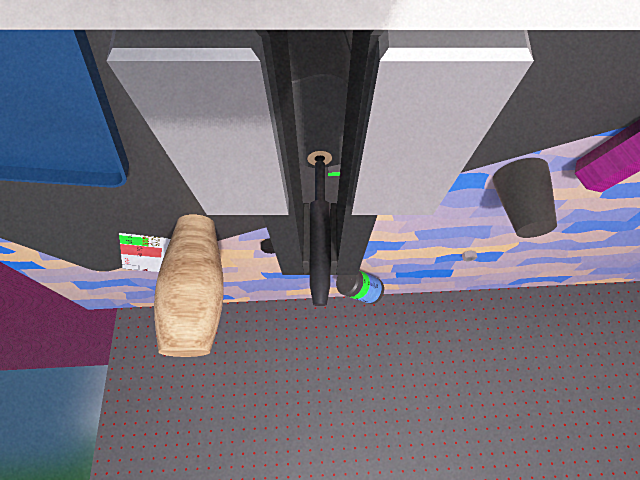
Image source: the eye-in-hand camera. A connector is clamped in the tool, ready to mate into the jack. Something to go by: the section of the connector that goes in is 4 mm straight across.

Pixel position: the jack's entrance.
(319, 158)

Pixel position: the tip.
(319, 162)

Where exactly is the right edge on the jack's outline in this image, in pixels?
(325, 158)

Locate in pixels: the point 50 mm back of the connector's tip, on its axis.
(319, 286)

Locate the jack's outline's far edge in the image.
(319, 161)

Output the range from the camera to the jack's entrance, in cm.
17.3 cm

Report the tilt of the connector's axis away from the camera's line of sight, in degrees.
61°

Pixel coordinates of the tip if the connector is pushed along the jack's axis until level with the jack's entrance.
(319, 158)

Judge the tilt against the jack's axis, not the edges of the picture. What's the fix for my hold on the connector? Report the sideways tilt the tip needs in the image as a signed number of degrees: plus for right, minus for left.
-3°

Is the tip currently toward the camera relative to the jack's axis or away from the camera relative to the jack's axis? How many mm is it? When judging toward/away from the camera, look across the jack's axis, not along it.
0 mm

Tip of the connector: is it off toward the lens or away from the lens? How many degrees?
Toward the lens, 6°

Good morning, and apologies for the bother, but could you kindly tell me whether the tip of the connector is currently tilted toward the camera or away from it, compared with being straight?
Toward
